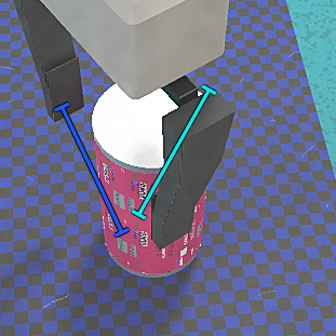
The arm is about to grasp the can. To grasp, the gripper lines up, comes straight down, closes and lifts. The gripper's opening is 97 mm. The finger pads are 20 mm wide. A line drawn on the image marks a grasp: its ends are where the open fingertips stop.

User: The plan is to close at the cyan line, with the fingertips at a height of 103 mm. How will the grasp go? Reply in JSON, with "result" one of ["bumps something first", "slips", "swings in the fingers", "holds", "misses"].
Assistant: {"result": "holds"}
